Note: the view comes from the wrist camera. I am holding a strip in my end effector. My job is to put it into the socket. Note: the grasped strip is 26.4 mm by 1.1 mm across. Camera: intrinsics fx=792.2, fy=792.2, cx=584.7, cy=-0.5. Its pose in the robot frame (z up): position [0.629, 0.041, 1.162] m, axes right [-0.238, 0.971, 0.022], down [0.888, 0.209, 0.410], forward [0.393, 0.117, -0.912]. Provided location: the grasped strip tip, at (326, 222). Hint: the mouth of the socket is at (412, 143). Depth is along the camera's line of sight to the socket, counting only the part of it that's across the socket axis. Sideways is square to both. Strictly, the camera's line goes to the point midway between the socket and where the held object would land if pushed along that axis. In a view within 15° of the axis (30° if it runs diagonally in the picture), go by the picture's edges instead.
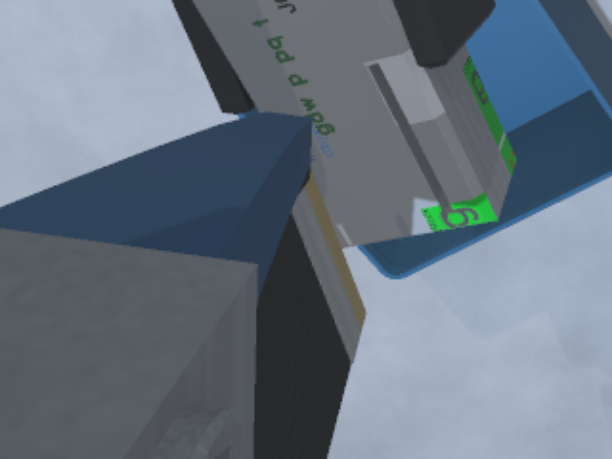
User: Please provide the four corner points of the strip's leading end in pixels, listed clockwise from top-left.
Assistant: (284, 126), (293, 123), (366, 312), (357, 315)
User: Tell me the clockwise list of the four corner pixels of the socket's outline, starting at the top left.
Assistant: (366, 67), (377, 64), (453, 213), (443, 215)
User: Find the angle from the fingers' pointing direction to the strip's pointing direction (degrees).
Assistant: 10°
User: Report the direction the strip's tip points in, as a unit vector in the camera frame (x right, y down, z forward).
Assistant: [-0.12, -0.19, 0.97]
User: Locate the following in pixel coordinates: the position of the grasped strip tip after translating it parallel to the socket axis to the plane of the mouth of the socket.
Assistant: (378, 132)
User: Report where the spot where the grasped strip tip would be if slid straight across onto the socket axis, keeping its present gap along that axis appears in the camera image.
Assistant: (365, 234)
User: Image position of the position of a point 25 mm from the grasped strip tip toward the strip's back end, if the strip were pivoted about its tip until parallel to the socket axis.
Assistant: (219, 407)
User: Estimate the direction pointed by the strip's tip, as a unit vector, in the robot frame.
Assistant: [0.24, -0.04, -0.97]
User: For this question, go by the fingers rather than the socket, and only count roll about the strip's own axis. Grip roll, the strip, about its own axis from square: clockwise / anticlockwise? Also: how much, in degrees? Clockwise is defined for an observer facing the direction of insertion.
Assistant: anticlockwise, 23°
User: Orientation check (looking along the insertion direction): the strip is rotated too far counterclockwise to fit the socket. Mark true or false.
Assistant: False
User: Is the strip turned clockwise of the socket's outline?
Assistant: Yes.
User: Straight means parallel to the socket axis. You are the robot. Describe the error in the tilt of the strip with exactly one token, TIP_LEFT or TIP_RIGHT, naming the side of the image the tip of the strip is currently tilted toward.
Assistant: TIP_LEFT
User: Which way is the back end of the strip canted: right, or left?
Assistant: It's canted right.
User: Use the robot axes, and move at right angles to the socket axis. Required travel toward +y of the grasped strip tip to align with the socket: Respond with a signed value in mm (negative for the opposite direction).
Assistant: +5.0
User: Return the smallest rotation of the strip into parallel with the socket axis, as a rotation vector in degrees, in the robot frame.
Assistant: [10, 19, 2]
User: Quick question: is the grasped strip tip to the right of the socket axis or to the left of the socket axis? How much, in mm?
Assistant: left, 4.9 mm
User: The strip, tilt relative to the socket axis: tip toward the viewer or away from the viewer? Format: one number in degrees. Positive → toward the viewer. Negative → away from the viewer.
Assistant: -21
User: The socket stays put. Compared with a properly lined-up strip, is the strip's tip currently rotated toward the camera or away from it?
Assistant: The tip is rotated 21° away from the camera.
